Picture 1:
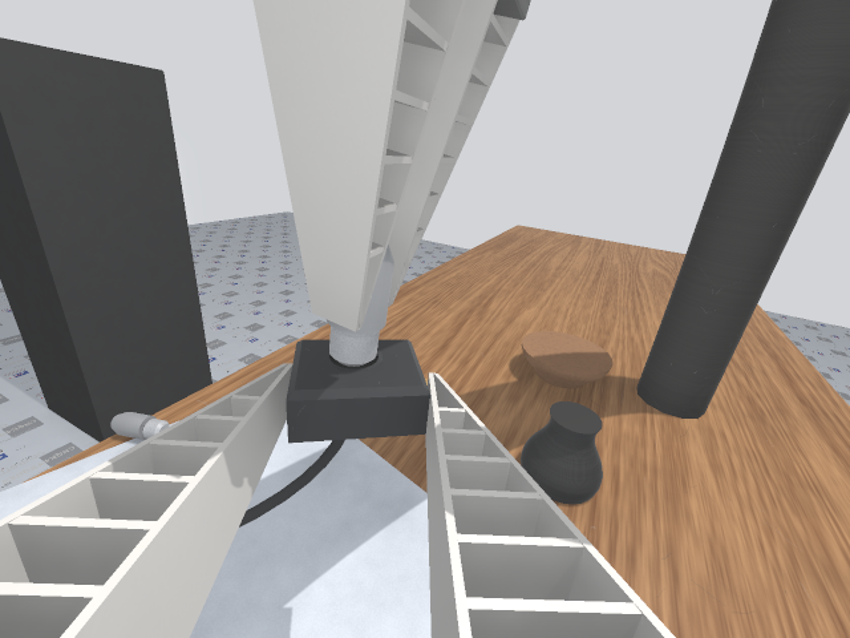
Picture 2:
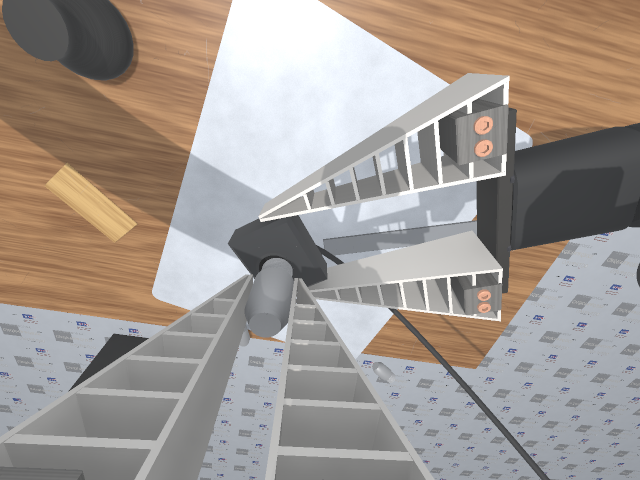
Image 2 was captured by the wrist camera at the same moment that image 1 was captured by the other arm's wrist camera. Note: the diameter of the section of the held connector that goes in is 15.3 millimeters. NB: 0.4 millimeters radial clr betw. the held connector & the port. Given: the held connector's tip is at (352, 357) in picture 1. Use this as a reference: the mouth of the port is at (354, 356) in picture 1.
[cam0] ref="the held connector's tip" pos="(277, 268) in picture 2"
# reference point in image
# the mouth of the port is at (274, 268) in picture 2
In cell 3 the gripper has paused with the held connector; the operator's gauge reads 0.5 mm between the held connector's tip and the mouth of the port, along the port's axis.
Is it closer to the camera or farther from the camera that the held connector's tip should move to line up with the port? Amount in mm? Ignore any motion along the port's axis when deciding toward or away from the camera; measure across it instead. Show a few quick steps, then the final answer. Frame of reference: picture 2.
Picture 2: tip at (277, 268), port at (274, 268)
Picture 1: tip at (352, 357), port at (354, 356)
Let g be the gap along the axis, d the offset away from picture 2's camera, and s the offset to the right in picture 2
s ≈ 1.6 mm
In picture 2 it looks -0.2 mm out along the axis: 0.58 g + 0.81 d - 0.01 s = -0.2
In picture 1 it looks -0.4 mm out along the axis: 0.86 g + 0.31 d - 0.4 s = -0.4
Solving: g = 0.5 mm, d = -0.6 mm
Final answer: farther, 0.6 mm
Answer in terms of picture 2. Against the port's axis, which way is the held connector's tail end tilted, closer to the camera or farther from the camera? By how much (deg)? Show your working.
If it were straight, the held connector would be seen about 36° from end-on
It's seen about 32° from end-on
Its tail end leans 36 - 32 = 4° closer to the camera, so its tip points farther from the camera
Final answer: closer, 4 deg
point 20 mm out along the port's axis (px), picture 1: (355, 300)
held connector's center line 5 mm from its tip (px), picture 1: (353, 344)
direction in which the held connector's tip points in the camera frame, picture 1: [-0.16, 0.89, 0.43]
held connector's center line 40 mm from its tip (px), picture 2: (265, 323)
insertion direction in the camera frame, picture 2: [0.00, -0.49, 0.87]
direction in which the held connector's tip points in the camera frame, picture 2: [-0.01, -0.43, 0.90]
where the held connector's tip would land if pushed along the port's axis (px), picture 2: (278, 268)
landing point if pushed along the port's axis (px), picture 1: (352, 358)
